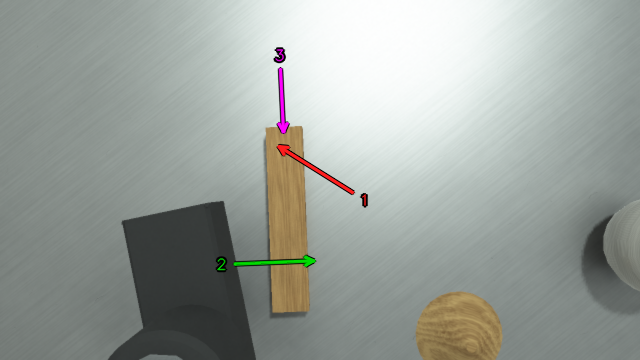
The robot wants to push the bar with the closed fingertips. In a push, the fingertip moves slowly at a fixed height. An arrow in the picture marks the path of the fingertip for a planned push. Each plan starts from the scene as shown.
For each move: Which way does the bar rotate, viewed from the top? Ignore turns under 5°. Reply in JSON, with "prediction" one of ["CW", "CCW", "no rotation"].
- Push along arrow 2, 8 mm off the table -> {"prediction": "CCW"}
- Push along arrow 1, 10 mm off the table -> {"prediction": "CCW"}
